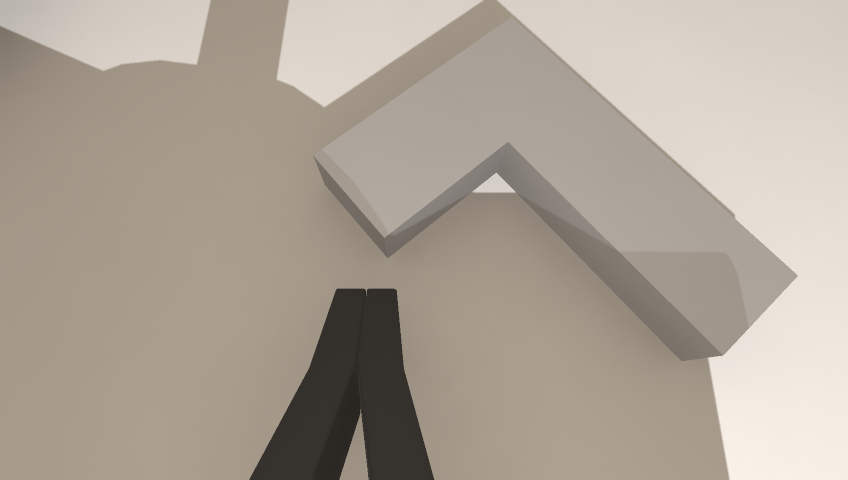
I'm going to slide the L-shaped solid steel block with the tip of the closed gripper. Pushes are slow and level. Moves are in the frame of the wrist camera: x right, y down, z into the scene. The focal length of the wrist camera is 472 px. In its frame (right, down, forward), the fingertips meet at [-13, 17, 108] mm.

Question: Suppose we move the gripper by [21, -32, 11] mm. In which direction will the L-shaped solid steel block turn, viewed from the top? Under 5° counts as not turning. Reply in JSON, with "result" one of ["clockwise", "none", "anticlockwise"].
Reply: {"result": "clockwise"}
